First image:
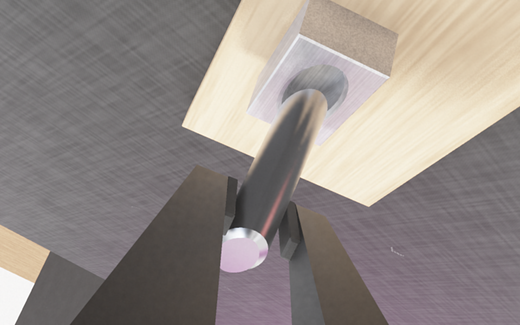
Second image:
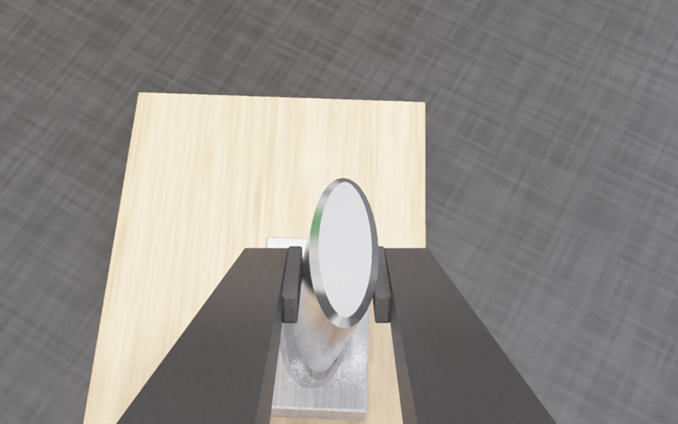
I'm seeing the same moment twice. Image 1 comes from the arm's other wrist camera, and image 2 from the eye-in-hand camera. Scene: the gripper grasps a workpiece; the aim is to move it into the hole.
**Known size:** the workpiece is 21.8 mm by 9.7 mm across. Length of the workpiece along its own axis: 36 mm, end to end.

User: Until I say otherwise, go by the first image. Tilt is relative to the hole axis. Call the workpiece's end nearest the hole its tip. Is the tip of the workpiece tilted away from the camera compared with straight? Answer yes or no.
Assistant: yes
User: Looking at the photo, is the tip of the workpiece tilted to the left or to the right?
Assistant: To the right.
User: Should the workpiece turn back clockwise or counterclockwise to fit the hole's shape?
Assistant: clockwise
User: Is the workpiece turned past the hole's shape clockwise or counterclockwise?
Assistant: counterclockwise
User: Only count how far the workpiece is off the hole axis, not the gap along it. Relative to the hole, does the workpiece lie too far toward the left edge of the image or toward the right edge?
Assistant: It lies too far toward the left edge.
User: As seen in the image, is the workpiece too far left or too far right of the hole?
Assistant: Too far left
